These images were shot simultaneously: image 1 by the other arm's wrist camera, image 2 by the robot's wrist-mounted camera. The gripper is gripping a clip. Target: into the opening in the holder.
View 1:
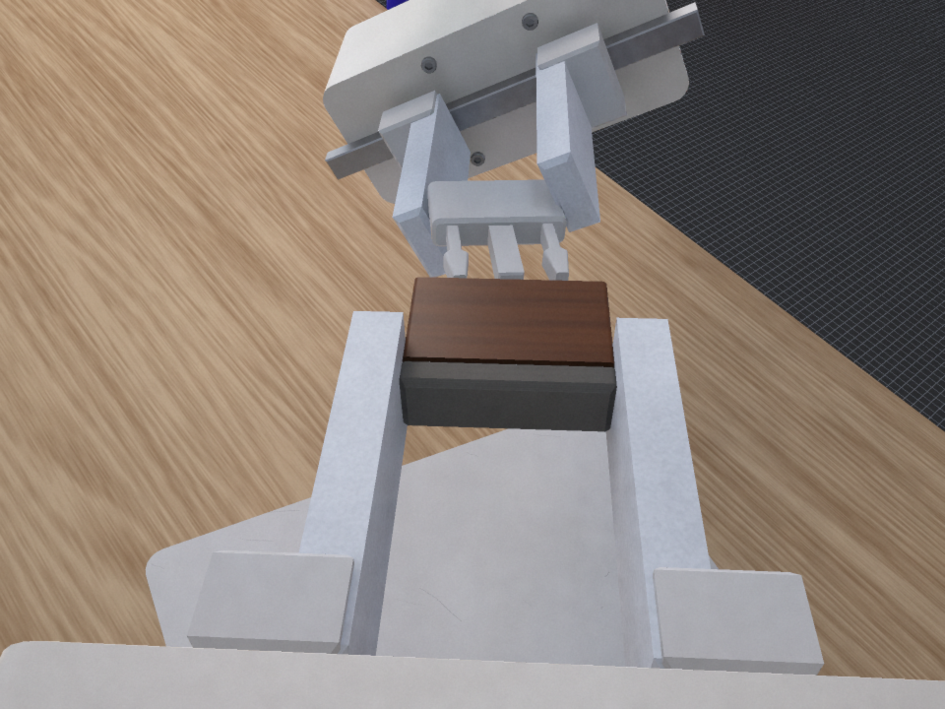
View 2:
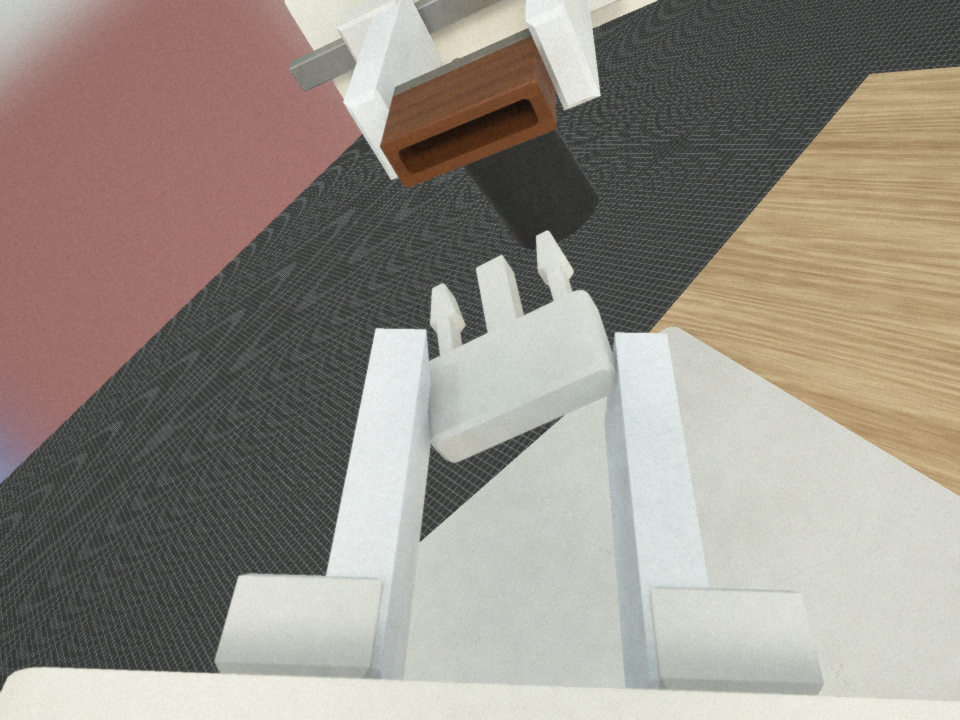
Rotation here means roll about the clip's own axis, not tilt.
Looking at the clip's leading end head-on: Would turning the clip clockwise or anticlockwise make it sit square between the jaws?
anticlockwise
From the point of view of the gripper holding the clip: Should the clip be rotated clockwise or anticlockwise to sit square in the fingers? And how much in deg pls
27° clockwise
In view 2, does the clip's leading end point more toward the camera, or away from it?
away
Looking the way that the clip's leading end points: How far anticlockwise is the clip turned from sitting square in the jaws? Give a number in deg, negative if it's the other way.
27
